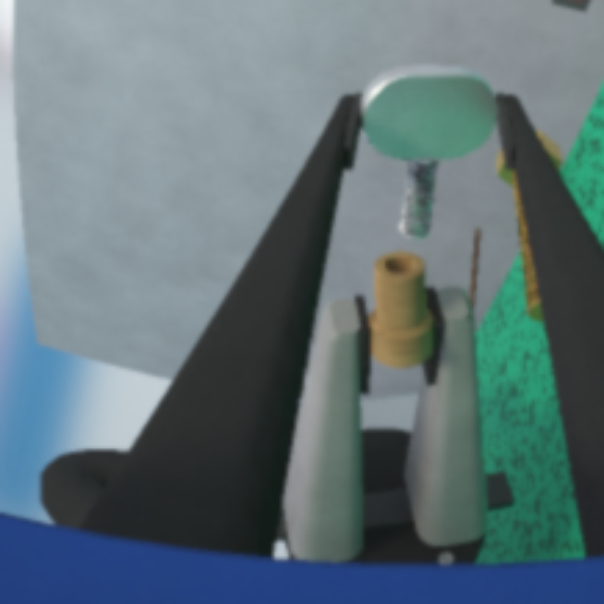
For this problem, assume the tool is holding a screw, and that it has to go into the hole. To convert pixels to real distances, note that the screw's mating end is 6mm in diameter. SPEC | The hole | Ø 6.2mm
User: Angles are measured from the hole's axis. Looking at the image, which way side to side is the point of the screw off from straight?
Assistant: Left
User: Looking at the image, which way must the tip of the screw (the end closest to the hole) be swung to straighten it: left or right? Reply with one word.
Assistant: right
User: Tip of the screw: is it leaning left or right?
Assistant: Left.
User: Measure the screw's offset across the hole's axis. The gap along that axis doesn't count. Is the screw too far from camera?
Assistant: No
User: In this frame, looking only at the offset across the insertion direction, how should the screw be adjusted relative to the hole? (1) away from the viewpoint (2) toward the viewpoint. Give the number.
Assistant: 1
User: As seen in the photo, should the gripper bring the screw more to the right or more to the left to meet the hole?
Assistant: It should bring it more to the left.
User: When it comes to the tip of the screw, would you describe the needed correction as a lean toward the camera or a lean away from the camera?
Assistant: Toward
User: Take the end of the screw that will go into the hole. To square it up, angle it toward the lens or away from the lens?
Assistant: Toward the lens
